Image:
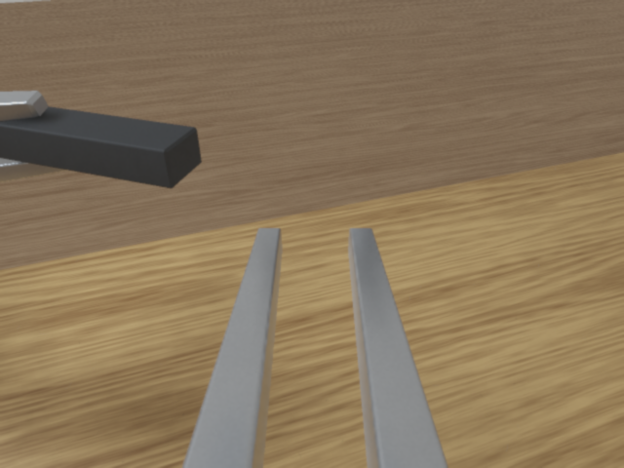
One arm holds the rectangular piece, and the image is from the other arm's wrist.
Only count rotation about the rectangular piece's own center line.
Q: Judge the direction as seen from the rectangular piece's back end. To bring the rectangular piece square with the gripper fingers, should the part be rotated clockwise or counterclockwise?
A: Clockwise

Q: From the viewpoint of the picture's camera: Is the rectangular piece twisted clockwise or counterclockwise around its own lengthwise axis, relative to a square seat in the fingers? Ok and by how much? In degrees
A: 10 degrees clockwise

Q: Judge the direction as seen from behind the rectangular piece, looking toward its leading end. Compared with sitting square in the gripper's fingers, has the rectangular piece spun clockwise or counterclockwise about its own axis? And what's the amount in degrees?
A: 10 degrees counterclockwise

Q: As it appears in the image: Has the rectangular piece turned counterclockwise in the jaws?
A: No
